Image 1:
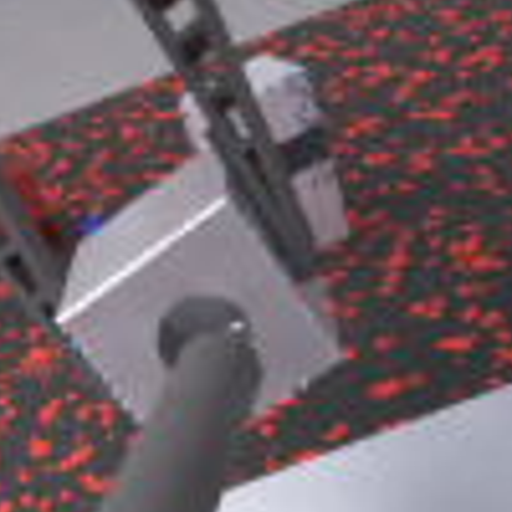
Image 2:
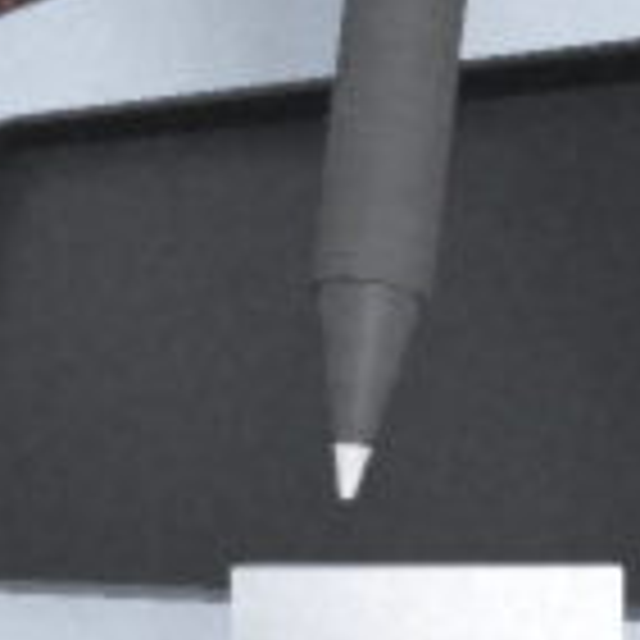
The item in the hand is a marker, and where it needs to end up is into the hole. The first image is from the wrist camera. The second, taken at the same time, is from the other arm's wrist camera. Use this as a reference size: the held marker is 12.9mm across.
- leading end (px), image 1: x=239, y=327
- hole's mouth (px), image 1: x=204, y=340
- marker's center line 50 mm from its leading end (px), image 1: x=185, y=451
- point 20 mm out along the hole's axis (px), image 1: x=204, y=384
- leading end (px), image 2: x=346, y=497
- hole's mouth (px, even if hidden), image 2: x=419, y=588
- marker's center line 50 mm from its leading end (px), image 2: x=402, y=22
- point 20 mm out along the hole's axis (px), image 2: x=419, y=405
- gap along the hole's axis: 9.5 mm
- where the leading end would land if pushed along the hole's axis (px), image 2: x=345, y=586
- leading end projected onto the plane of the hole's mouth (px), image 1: x=237, y=307
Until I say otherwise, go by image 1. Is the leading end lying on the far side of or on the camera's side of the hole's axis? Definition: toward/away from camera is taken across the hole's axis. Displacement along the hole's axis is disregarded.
camera's side
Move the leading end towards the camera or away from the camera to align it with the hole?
away
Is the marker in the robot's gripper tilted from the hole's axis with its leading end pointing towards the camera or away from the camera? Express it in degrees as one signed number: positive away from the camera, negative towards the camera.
2
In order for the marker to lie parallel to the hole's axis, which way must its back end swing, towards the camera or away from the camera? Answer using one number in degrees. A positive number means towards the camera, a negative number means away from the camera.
-2
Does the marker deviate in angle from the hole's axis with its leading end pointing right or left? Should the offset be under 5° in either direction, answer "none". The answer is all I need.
right
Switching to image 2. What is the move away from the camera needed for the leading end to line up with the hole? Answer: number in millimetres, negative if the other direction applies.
1.0
